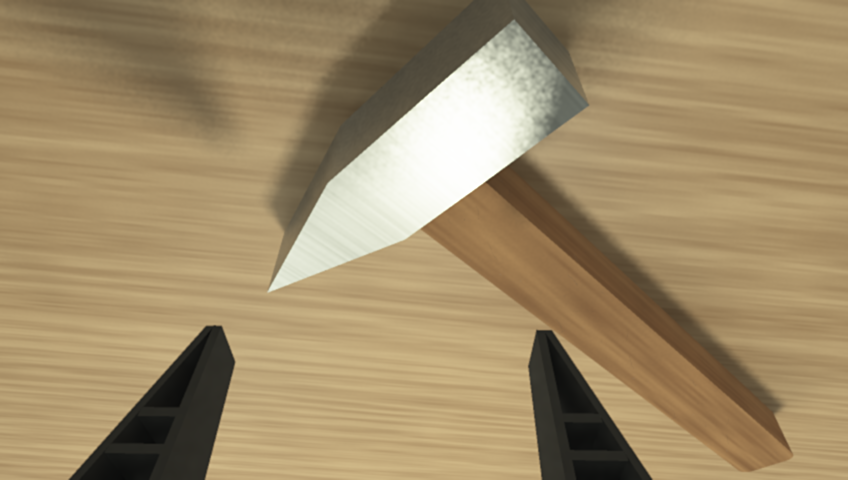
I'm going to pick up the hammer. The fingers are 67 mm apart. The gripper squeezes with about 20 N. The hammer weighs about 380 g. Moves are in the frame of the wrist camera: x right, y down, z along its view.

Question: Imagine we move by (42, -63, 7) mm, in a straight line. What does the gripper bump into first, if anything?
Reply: The hammer
